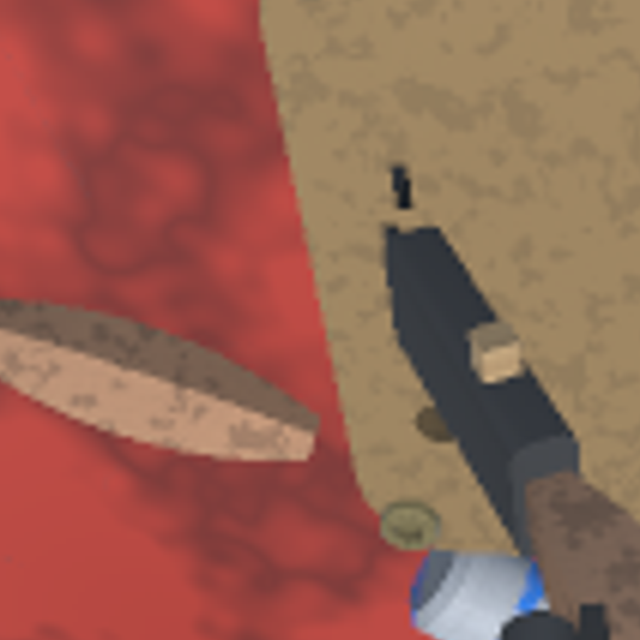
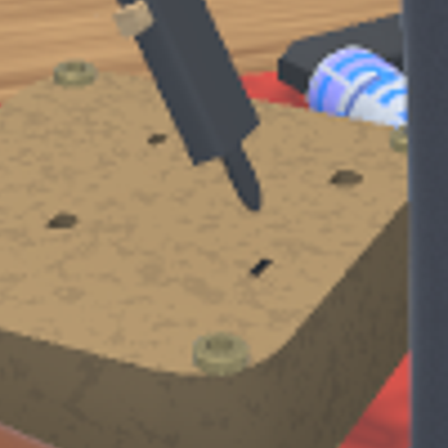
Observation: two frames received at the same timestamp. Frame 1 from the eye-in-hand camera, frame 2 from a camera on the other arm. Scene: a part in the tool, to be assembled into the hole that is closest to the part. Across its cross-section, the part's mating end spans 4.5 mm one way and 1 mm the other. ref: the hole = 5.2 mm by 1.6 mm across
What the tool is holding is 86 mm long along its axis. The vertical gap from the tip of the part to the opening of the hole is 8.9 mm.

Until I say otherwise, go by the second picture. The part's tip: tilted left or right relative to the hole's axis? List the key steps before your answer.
Tip at (258, 210)
20 mm back along its center line: (194, 72)
If it were straight, that would be at (260, 68)
The difference has a component of 66.6 px left
At about 7.81 px/mm, that's 66.6 / 7.81 = 8.5 mm
Its rear end leans asin(8.5 / 20) = 25° that way, so its tip points right
So: right

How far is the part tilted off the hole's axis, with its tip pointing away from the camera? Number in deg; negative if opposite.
-12

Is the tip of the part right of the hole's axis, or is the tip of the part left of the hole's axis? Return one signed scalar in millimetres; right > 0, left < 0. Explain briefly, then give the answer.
Tip at (258, 210), hole at (260, 267)
Gap along the axis ≈ 8.9 mm
Pushed straight in, it lands at (257, 271)
Its miss has a component of 2.9 px left
Scale that way ≈ 7.6 px/mm
Offset = 2.9 / 7.6 = 0.4 mm
So: -0.4

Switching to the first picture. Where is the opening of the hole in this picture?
(401, 187)

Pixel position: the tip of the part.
(385, 231)

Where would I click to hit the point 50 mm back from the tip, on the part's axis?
(596, 578)

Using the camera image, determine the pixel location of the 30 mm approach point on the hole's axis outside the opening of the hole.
(349, 387)

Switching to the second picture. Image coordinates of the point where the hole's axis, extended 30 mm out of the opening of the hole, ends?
(263, 57)

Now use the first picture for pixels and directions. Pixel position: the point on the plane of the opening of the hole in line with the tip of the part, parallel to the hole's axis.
(399, 177)

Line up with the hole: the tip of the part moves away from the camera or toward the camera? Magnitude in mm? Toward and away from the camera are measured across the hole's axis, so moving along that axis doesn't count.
away, 1.0 mm
